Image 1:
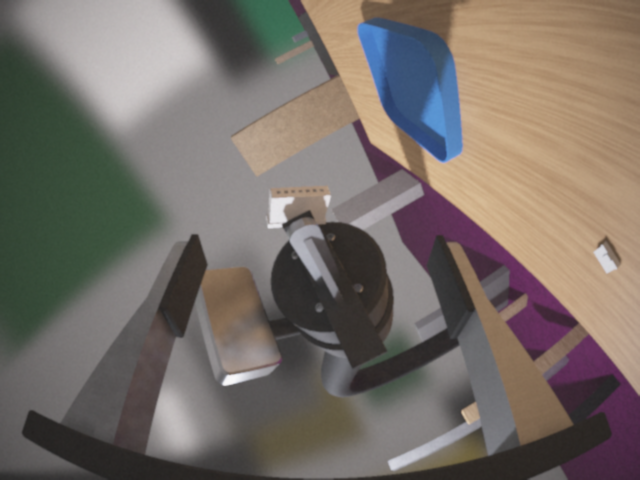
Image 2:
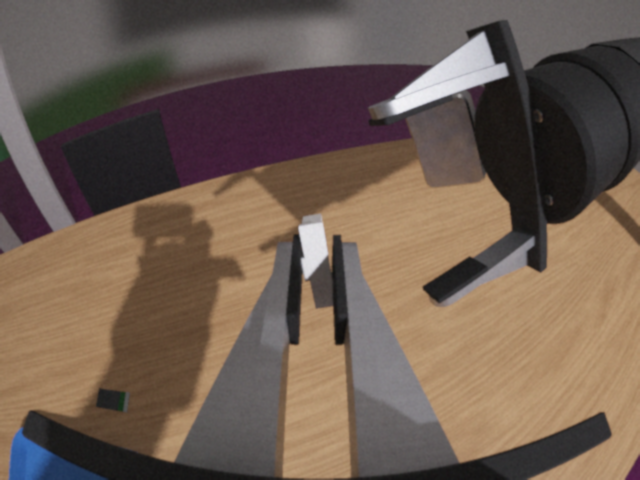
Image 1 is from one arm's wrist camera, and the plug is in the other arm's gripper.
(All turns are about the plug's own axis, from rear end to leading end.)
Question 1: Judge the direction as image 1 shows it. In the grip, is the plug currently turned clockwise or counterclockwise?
Clockwise
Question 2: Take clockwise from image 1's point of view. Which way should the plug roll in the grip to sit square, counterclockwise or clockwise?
Counterclockwise
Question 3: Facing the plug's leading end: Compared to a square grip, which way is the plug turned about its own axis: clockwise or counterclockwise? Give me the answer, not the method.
Clockwise
